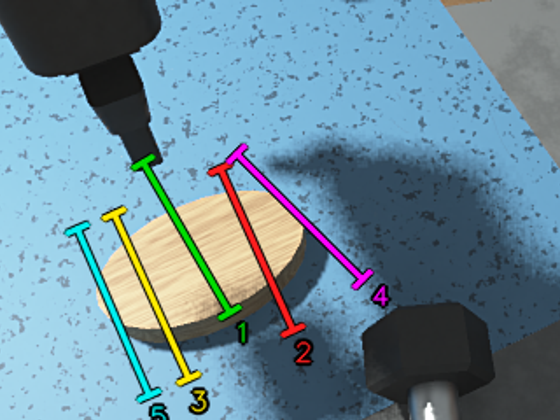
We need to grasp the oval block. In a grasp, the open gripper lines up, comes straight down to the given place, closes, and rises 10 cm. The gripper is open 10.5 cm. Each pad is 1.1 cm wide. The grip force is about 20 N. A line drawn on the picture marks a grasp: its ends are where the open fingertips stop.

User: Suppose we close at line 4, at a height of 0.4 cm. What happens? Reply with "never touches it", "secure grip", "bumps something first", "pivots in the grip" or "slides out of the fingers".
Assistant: slides out of the fingers
